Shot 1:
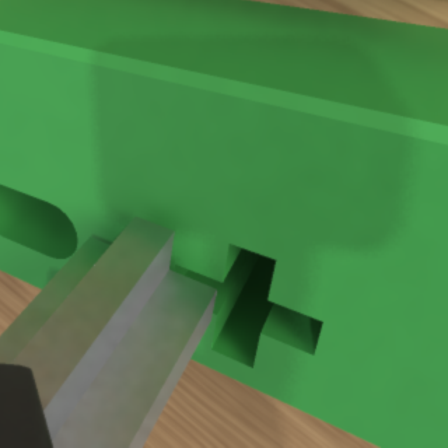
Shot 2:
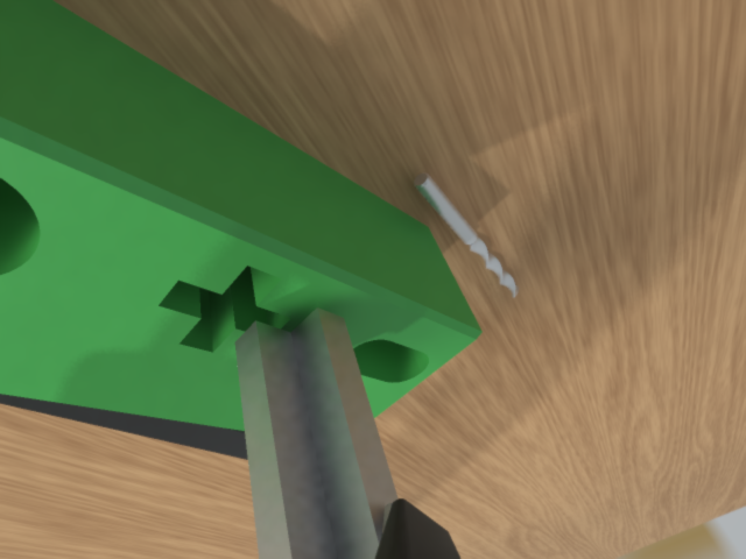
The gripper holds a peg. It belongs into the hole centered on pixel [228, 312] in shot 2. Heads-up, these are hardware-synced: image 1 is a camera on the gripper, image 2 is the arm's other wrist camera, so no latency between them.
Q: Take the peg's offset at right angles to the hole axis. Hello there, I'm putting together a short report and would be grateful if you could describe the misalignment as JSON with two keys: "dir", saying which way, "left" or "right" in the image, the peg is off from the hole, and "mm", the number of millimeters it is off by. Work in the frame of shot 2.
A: {"dir": "right", "mm": 11.3}

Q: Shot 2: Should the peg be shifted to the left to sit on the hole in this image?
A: Yes

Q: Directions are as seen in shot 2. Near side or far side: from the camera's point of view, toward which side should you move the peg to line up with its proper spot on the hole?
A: Near side

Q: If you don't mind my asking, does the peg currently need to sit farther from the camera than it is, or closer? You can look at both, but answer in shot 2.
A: closer

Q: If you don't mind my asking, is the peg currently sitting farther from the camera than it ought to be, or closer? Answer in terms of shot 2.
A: farther
